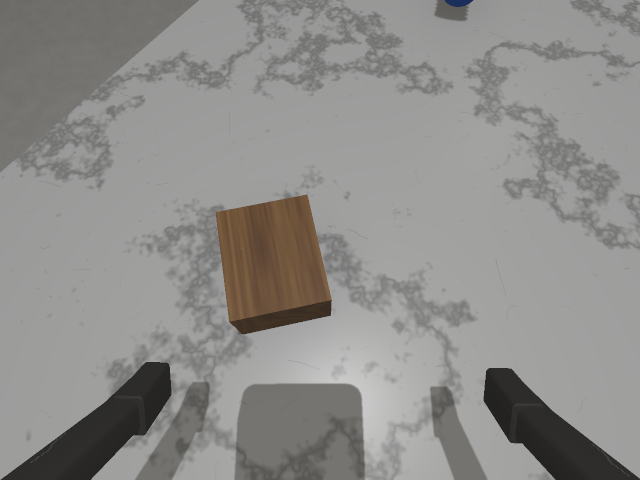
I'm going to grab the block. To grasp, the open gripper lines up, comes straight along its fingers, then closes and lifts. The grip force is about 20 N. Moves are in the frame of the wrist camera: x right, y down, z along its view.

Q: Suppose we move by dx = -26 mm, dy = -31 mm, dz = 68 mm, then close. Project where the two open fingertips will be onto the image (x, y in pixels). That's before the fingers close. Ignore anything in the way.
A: (169, 271) and (377, 274)

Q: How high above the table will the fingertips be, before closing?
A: 25 mm

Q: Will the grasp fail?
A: No

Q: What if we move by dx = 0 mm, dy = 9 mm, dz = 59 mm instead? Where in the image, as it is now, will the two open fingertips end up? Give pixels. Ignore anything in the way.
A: (216, 355) and (434, 359)
